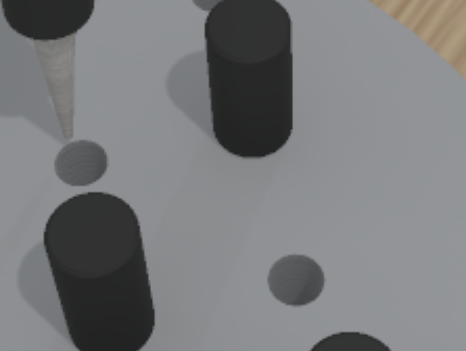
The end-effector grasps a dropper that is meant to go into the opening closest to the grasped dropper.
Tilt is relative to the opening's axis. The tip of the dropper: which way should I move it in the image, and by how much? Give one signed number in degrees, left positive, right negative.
-2°
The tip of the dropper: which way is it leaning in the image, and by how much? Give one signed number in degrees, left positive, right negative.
2°
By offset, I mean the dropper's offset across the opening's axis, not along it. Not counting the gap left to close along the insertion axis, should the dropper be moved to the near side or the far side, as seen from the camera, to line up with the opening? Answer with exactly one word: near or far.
near
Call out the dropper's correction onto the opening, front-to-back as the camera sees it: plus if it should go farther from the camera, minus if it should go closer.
-5.3 mm
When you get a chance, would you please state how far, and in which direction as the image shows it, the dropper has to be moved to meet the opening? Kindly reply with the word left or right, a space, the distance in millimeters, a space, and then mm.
right 1.5 mm
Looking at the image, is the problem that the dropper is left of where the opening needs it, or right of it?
It's left of it.
